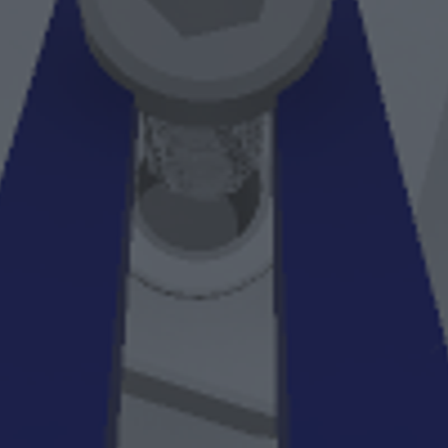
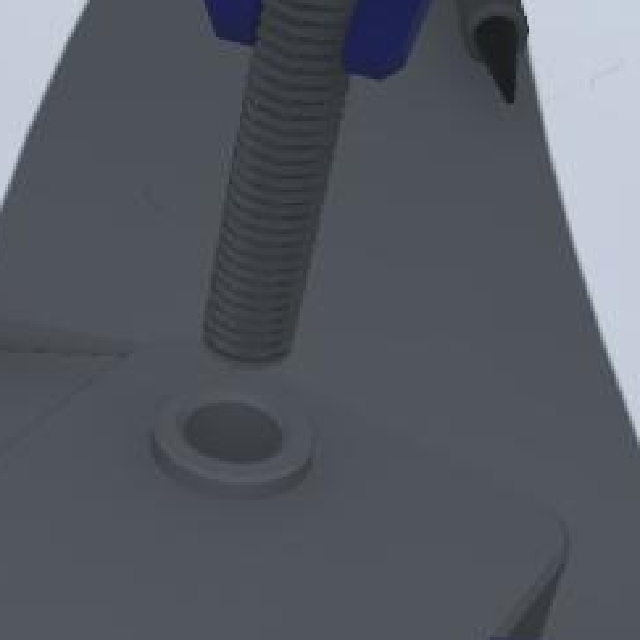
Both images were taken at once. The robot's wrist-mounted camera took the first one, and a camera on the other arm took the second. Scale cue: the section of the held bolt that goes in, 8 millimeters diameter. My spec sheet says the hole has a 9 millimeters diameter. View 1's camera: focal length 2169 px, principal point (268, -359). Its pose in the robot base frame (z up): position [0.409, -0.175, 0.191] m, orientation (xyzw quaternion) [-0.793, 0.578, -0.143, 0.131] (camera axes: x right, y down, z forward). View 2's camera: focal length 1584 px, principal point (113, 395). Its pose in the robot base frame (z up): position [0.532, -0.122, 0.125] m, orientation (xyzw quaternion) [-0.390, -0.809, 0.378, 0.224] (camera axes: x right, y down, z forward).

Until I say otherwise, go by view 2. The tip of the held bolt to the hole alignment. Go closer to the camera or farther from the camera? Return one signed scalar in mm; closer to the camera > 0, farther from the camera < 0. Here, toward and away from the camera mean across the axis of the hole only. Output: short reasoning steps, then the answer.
Tip at (245, 343), hole at (234, 425)
Gap along the axis ≈ 10.3 mm
Pushed straight in, it lands at (232, 435)
Its miss has a component of 9.8 px closer to the camera
Scale that way ≈ 6.91 px/mm
Offset = 9.8 / 6.91 = 1.4 mm
Answer: -1.4
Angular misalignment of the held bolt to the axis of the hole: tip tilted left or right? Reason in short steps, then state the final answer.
Tip at (245, 343)
30 mm back along its center line: (308, 26)
If it were straight, that would be at (293, 19)
The difference has a component of 16.0 px right
At about 13.5 px/mm, that's 16.0 / 13.5 = 1.2 mm
Its top leans asin(1.2 / 30) = 2° that way, so its tip points left
Answer: left
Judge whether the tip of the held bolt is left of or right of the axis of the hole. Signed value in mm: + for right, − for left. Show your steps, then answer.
Tip at (245, 343), hole at (234, 425)
Gap along the axis ≈ 10.3 mm
Pushed straight in, it lands at (232, 435)
Its miss has a component of 0.4 px left
Scale that way ≈ 11.07 px/mm
Offset = 0.4 / 11.07 = 0.0 mm
Answer: 0.0
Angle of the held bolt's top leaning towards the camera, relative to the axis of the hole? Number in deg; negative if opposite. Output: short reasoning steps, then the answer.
If it were straight, the held bolt would be seen about 54° from end-on
It's seen about 53° from end-on
Its top leans 54 - 53 = 1° closer to the camera, so its tip points farther from the camera
Answer: 1
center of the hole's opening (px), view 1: (198, 185)
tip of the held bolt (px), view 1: (202, 141)
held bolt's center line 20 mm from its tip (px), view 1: (204, 79)
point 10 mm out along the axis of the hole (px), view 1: (205, 163)
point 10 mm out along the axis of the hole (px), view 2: (247, 336)
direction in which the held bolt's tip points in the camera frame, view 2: [-0.10, 0.76, 0.64]
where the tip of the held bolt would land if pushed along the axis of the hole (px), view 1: (195, 165)
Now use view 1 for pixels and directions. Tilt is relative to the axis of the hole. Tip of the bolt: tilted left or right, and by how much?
Right by 3°
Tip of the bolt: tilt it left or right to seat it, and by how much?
Left by 3°
